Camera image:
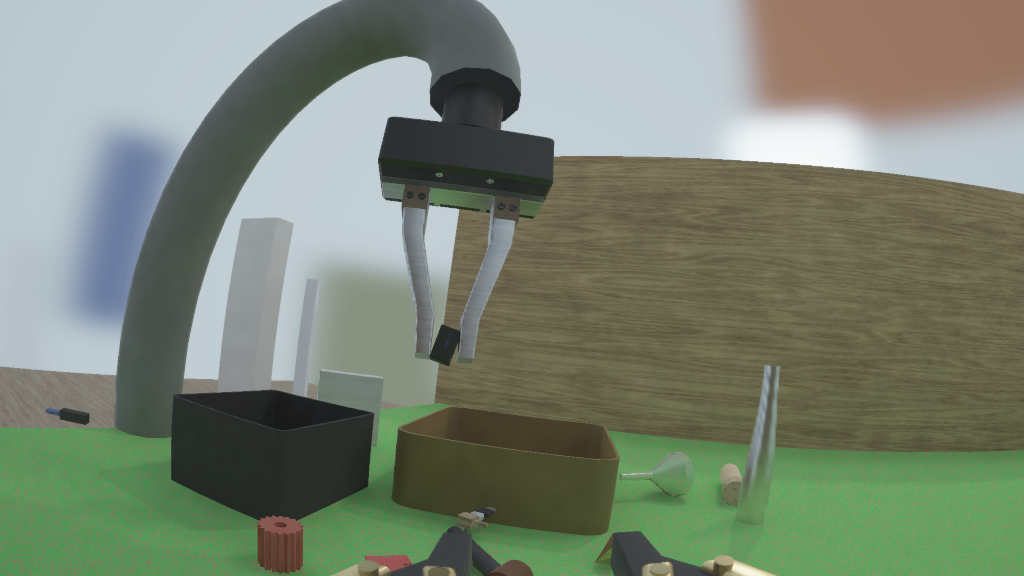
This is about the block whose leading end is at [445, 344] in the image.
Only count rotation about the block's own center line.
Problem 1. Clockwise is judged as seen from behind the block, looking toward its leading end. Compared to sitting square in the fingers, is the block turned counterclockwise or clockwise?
counterclockwise
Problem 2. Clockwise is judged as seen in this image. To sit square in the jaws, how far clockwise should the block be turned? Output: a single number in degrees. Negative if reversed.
-14.6
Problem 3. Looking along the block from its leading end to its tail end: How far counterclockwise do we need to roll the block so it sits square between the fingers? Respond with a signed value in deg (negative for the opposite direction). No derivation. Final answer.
14.6
